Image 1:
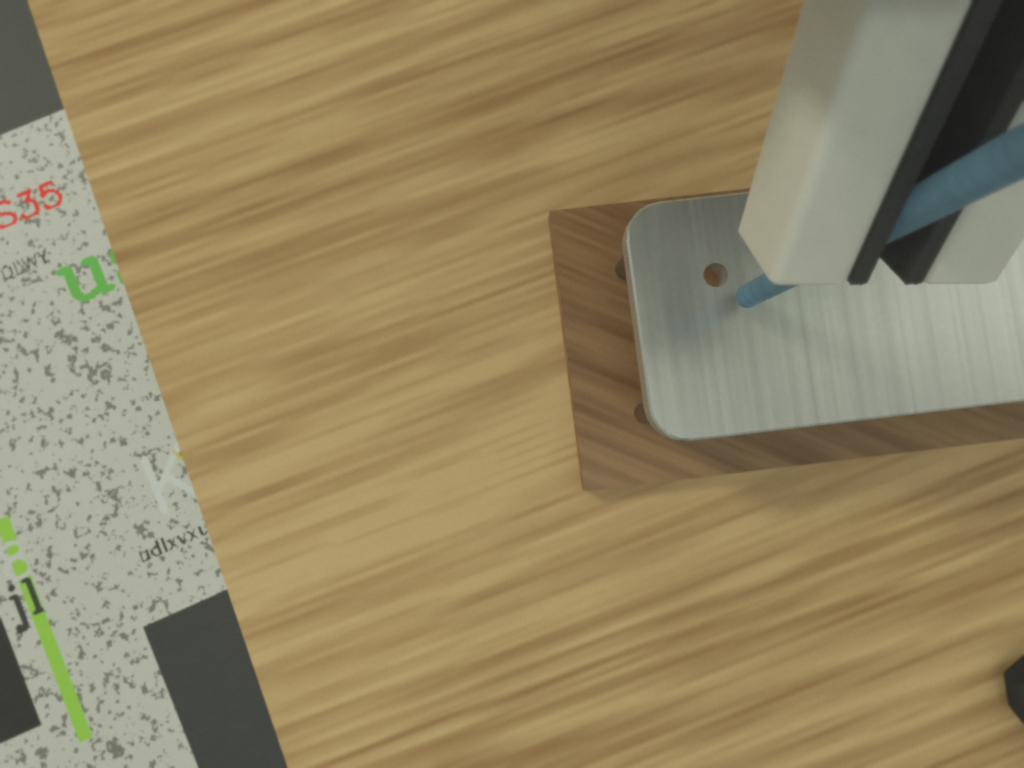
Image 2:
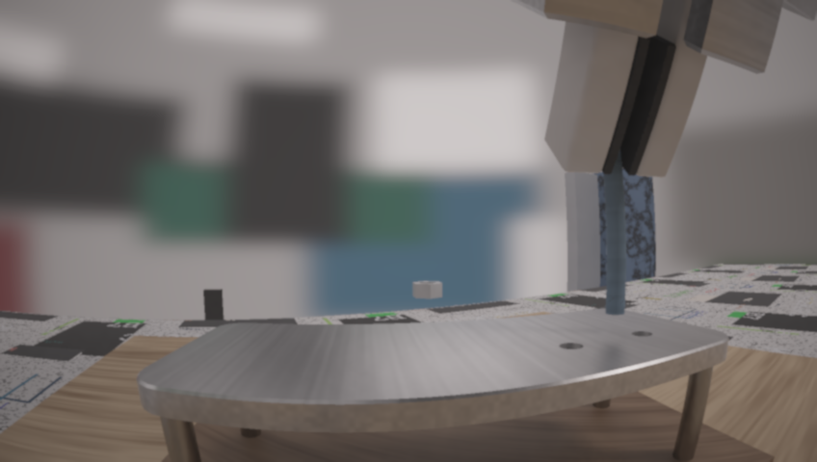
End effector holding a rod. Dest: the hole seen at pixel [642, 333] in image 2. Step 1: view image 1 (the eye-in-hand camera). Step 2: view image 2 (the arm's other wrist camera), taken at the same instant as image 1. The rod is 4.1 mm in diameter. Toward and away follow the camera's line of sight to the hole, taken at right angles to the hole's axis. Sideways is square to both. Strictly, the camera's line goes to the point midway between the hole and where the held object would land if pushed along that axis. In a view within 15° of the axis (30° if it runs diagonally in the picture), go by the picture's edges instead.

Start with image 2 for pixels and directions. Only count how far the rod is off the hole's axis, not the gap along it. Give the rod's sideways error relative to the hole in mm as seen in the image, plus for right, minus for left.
-6.0 mm

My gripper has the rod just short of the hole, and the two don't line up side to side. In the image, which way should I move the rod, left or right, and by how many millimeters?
Right, 6.0 mm

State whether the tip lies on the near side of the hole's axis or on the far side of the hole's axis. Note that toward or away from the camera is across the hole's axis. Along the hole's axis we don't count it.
far side

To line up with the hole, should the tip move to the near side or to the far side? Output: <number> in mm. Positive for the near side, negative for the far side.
1.7

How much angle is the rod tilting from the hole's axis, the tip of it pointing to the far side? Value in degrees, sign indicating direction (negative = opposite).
0
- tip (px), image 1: [746, 296]
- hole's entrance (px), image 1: [715, 274]
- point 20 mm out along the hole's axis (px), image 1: [764, 240]
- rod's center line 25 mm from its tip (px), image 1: [825, 255]
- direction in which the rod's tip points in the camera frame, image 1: [-0.01, 0.07, 1.00]
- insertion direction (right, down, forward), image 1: [-0.01, 0.07, 1.00]
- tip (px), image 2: [615, 313]
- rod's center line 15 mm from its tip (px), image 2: [616, 239]
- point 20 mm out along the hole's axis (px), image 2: [644, 231]
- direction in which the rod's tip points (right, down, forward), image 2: [0.01, 1.00, -0.04]
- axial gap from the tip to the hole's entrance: 3.7 mm
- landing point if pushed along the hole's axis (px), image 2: [613, 331]
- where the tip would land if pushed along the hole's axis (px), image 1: [738, 301]
